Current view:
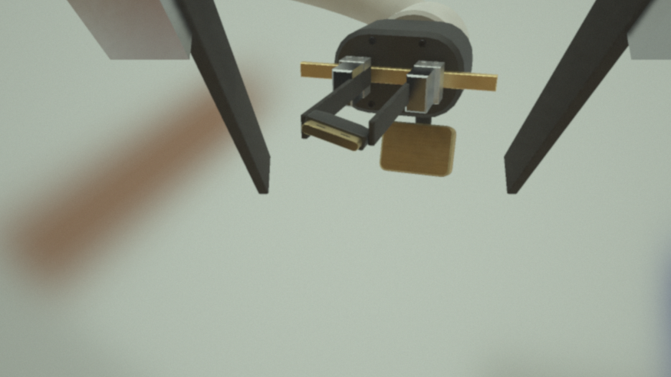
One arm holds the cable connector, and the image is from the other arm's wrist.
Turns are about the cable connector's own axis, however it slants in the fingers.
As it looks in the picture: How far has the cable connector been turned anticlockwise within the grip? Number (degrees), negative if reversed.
-15
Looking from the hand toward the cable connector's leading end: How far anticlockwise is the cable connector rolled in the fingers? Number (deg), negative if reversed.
15
